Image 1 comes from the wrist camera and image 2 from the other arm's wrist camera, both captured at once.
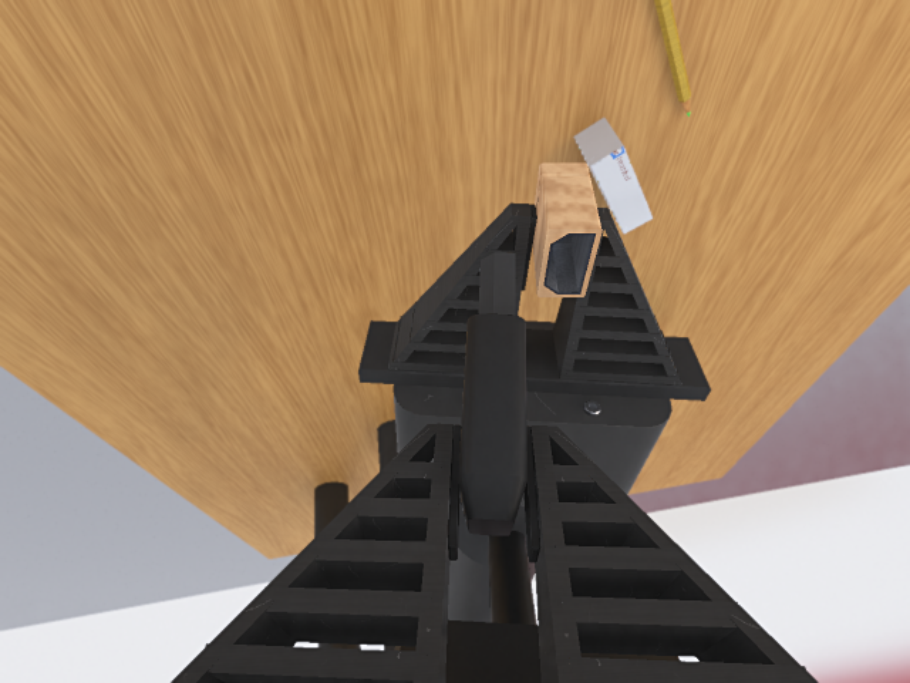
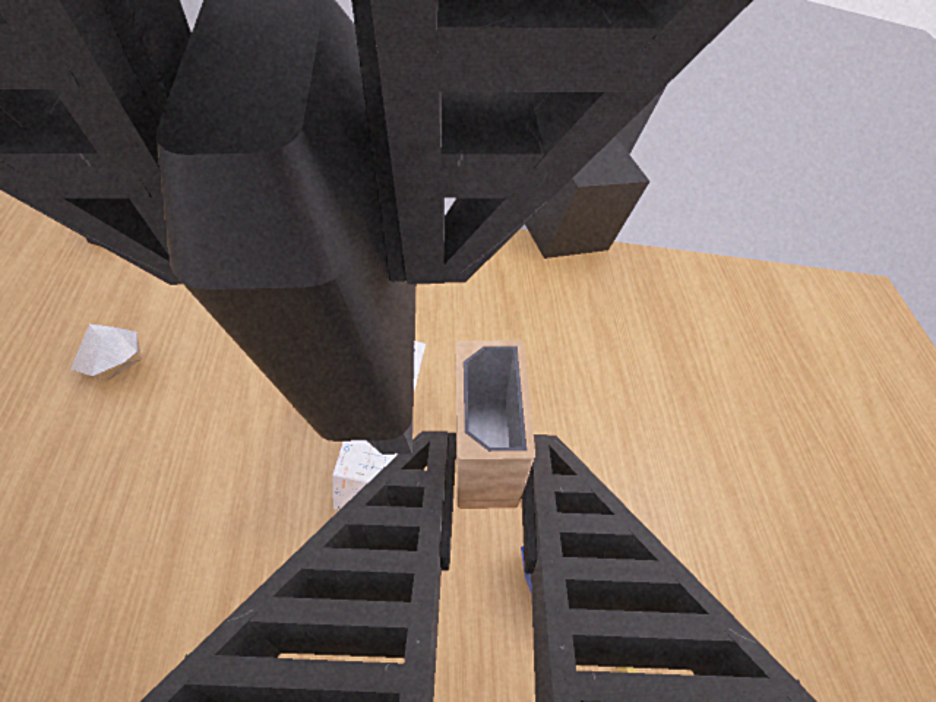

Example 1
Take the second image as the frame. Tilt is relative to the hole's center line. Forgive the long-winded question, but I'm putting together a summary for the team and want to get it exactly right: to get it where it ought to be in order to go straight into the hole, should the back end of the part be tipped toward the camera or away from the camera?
Away
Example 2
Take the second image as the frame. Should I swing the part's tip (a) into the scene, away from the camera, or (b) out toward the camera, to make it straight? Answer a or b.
b
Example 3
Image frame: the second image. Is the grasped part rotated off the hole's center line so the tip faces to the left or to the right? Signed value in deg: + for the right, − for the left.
2.2
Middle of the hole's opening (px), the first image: (567, 265)
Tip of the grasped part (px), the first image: (496, 276)
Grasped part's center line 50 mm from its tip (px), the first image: (490, 511)
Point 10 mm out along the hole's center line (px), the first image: (572, 299)
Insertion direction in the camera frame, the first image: [0.03, -0.80, 0.60]
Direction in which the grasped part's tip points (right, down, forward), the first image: [0.06, -0.87, 0.49]
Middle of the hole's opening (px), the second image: (492, 395)
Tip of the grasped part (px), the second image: (389, 400)
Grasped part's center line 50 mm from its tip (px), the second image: (266, 97)
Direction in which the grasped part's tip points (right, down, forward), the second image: [0.01, 0.45, 0.89]
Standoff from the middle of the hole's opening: 1.7 mm
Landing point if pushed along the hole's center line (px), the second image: (391, 405)
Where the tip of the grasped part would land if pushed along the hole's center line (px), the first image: (496, 270)
